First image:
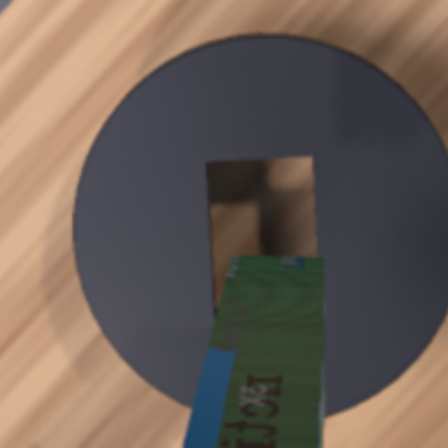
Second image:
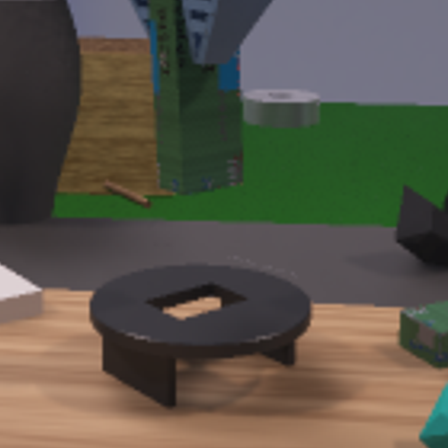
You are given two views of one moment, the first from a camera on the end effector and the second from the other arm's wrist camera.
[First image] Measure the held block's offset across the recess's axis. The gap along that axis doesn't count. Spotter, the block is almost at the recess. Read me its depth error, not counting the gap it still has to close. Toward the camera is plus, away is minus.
-0.7 mm
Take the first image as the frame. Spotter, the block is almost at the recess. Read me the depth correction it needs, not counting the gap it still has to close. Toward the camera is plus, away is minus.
+0.7 mm
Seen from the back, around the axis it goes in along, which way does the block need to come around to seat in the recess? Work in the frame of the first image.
Counterclockwise
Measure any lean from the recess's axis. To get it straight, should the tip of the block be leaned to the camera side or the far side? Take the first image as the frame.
Lean it 2.0° to the far side.
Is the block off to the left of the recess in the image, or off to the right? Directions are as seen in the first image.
It's off to the right.
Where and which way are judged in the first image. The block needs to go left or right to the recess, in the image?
Left
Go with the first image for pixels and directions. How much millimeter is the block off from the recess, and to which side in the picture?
2.9 mm to the right
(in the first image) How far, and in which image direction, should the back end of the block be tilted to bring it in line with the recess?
2.6° to the right
